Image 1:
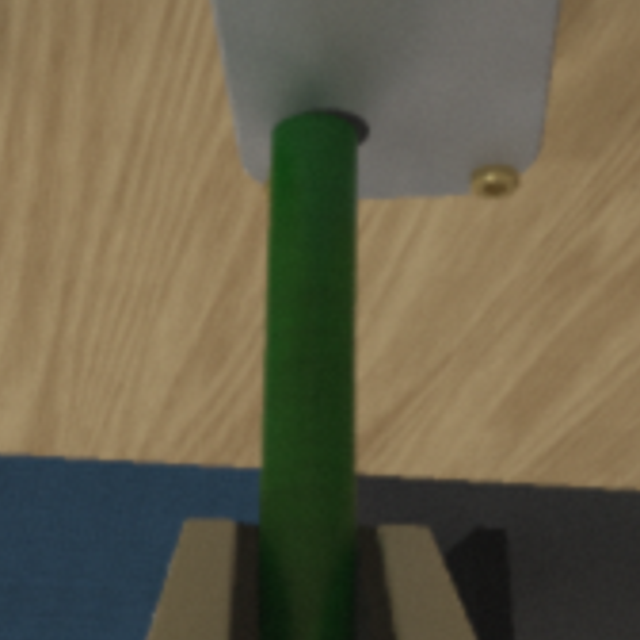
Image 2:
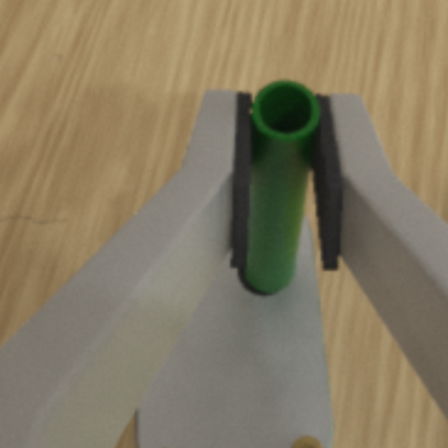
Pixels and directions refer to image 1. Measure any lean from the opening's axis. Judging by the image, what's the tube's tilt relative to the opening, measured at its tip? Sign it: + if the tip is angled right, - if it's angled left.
1.7°
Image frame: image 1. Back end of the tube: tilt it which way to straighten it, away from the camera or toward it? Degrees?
Away from the camera, 2.4°
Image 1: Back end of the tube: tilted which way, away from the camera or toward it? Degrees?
Toward the camera, 2.4°
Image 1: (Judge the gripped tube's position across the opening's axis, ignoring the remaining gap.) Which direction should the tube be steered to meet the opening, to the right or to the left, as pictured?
It should be steered to the right.
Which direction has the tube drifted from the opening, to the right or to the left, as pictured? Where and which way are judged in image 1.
It has drifted to the left.
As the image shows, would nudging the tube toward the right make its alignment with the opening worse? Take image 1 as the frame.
No
